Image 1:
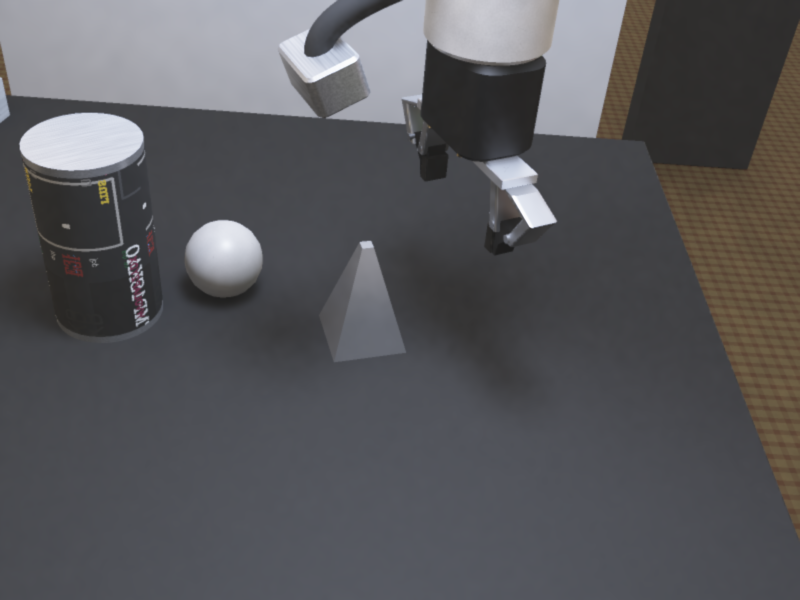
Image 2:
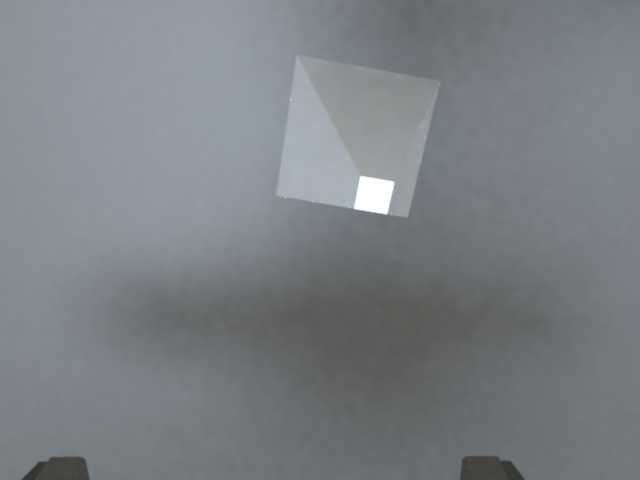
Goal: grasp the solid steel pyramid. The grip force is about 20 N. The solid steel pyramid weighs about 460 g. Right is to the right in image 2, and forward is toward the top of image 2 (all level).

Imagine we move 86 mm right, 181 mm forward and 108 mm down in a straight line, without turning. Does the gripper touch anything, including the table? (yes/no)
yes
